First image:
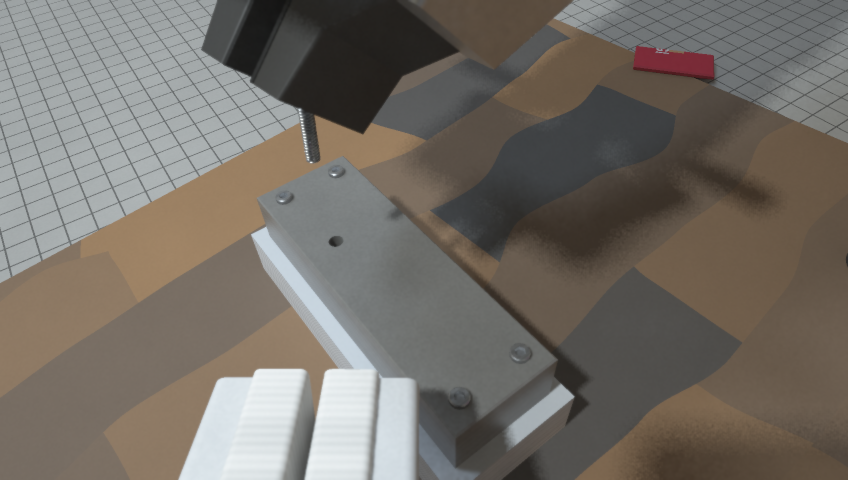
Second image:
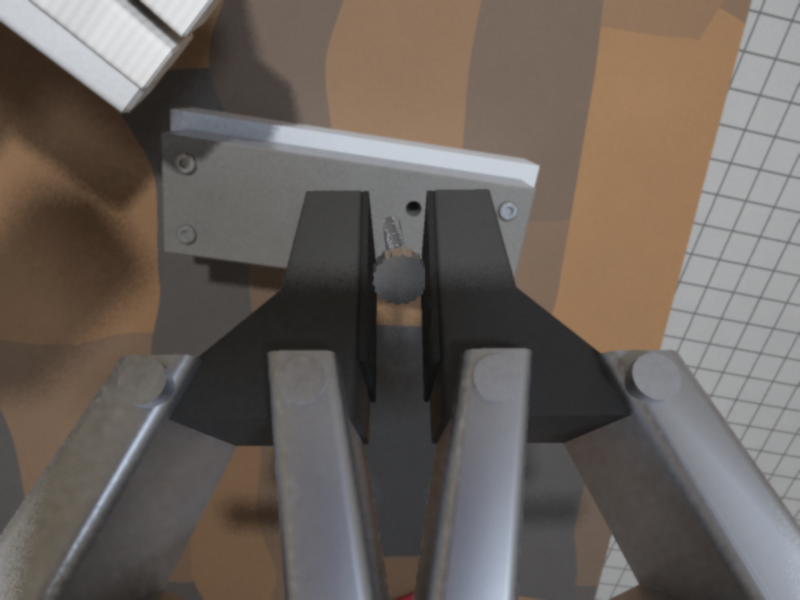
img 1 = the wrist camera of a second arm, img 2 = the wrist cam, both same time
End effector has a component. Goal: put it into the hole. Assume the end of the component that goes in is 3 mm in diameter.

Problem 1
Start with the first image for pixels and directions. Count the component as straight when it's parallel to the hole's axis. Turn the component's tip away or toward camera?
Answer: away
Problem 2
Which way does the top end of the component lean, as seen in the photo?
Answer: Right
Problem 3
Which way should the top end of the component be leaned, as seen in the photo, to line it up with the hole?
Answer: Left
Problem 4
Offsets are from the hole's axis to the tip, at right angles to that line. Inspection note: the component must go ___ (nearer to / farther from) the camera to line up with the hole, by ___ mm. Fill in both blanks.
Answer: Farther from, 6.4 mm
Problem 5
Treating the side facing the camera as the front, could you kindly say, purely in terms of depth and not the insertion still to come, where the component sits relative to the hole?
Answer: In front of it
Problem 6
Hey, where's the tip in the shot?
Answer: (313,159)
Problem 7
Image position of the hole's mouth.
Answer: (336,241)
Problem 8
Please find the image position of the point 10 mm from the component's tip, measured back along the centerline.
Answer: (306,114)
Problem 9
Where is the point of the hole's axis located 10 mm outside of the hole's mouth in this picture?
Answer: (329,212)
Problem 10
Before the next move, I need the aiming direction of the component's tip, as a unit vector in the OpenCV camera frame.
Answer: [0.00, 0.74, 0.67]
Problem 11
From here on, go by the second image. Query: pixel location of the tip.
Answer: (391,223)
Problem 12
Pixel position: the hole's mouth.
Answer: (413,208)
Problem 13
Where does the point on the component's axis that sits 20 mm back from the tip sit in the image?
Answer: (399,272)
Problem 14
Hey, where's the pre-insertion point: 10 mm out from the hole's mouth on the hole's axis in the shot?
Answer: (415,218)
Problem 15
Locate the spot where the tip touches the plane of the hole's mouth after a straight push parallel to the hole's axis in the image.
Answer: (391,191)
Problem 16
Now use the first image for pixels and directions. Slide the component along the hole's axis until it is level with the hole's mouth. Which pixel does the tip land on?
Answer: (336,261)
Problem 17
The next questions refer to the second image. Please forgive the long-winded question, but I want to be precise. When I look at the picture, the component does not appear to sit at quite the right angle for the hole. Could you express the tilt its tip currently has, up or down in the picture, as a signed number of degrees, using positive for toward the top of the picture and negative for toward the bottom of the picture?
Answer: +6°
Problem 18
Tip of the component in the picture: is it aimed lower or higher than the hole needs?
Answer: higher
